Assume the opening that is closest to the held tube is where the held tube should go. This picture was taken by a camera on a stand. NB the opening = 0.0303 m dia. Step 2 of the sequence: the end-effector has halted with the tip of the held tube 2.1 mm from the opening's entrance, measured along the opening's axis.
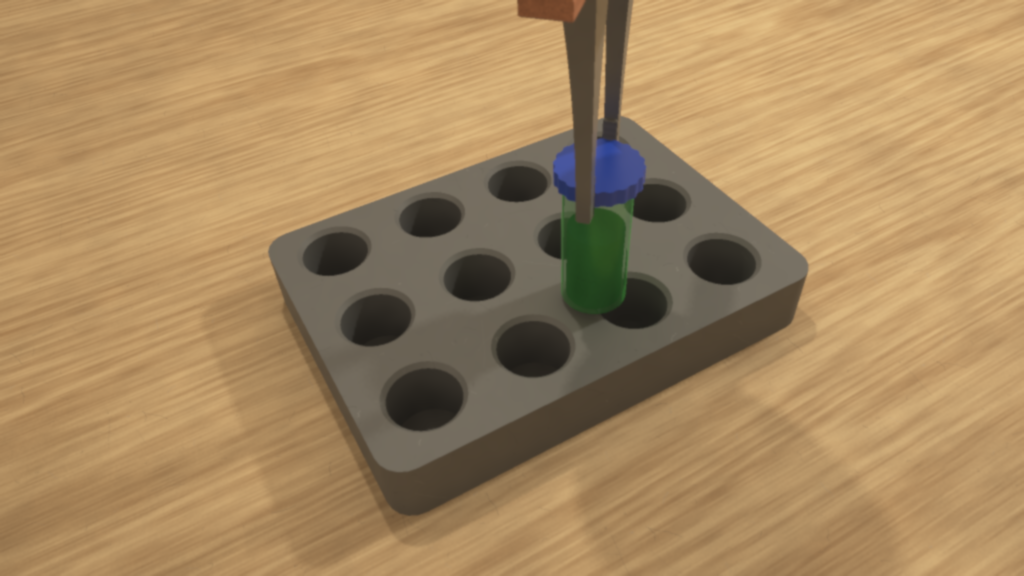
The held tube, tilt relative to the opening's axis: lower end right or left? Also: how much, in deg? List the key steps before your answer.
Lower end at (593, 292)
50 mm back along its center line: (597, 199)
If it were straight, that would be at (597, 200)
The difference has a component of 0.2 px right
At about 2.63 px/mm, that's 0.2 / 2.63 = 0.1 mm
Its tail end leans asin(0.1 / 50) = 0° that way
So: 0°
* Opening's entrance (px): (632, 299)
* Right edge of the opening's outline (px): (668, 302)
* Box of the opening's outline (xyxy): [596, 274, 668, 325]
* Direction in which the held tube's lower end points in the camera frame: [0.04, 0.71, 0.70]
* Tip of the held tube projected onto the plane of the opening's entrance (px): (592, 295)
